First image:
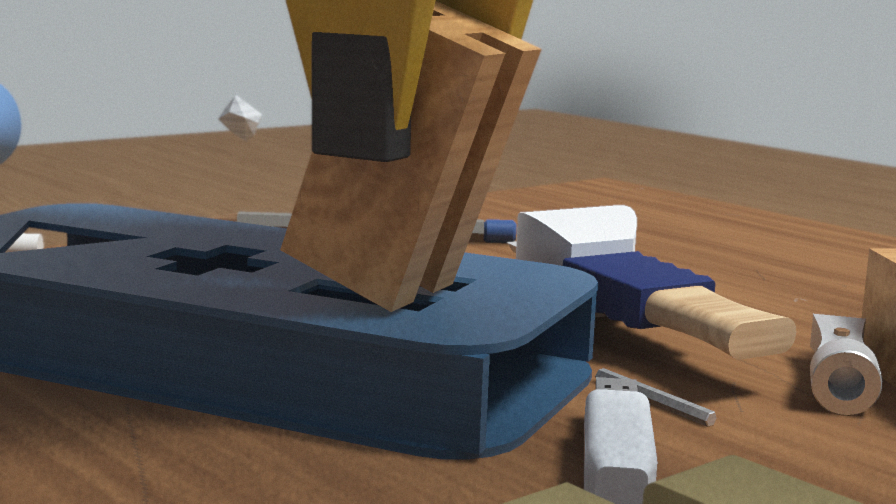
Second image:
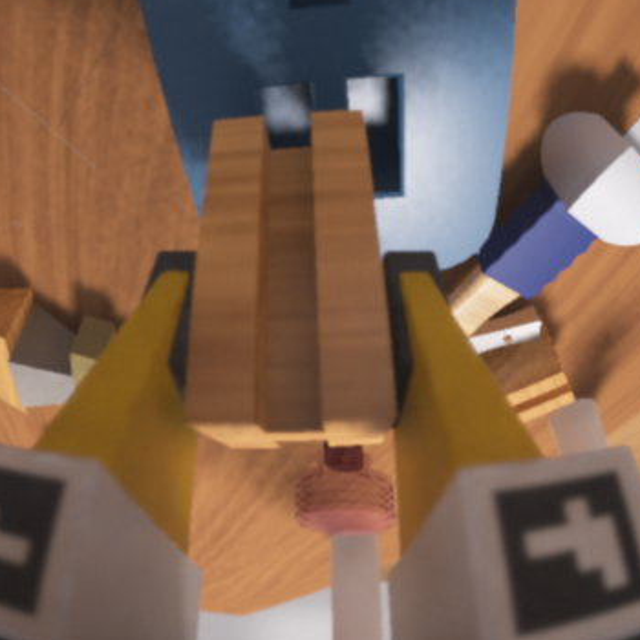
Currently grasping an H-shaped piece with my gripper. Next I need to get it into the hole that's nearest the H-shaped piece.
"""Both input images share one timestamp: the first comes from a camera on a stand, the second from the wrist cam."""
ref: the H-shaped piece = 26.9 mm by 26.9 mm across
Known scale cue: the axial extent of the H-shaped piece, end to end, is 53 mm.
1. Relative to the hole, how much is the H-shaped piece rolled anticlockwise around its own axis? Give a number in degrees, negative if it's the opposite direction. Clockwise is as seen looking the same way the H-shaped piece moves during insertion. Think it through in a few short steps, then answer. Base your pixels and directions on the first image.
Across its leading end, its midline runs from (316, 238) to (423, 297)
Matched to the hole, that would run from (314, 239) to (424, 296)
So it's rolled about 2° clockwise
Final answer: -2
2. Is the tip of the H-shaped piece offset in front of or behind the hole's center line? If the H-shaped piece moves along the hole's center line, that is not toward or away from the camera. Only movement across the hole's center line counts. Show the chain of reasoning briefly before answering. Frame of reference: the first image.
The first image: leading end at (368, 267), hole at (385, 285)
The second image: leading end at (294, 162), hole at (334, 144)
Let g be the gap along the axis, d the offset away from the first image's camera, and s the offset to the right in the first image
s ≈ -3.5 mm
In the first image it looks 3.5 mm out along the axis: 0.97 g + 0.25 d = 3.5
In the second image it looks -8.3 mm across the axis (right is positive): 0.88 d + 0.47 s = -8.3
Solving: g = 5.6 mm, d = -7.6 mm
Final answer: In front
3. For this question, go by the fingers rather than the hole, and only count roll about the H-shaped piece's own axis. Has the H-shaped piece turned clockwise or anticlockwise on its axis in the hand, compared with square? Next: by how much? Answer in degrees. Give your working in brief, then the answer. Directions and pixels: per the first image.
Across its leading end, its midline runs from (316, 238) to (423, 297)
Square in the fingers, that would run from (318, 238) to (421, 298)
So it's rolled about 3° anticlockwise
Final answer: 3 deg anticlockwise
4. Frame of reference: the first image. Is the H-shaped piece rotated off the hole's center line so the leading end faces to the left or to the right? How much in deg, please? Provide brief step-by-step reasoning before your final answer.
Leading end at (368, 267)
50 mm back along its center line: (449, 38)
If it were straight, that would be at (374, 19)
The difference has a component of 74.9 px to the right
At about 5.18 px/mm, that's 74.9 / 5.18 = 14.5 mm
Its tail end leans asin(14.5 / 50) = 17° that way, so its leading end points to the left
Final answer: 17 deg left
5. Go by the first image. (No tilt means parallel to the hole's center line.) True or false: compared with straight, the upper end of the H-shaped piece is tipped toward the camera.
True
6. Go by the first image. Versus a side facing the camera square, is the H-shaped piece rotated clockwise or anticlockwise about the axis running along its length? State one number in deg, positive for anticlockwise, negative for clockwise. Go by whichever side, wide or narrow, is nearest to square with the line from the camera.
-24
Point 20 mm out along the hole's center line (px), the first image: (387, 191)
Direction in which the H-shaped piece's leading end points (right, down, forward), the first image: [-0.33, 0.88, 0.35]
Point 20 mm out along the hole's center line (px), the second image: (338, 198)
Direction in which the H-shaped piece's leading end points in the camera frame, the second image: [-0.03, -0.87, 0.49]
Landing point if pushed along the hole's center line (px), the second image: (295, 149)
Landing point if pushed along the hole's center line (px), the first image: (368, 293)
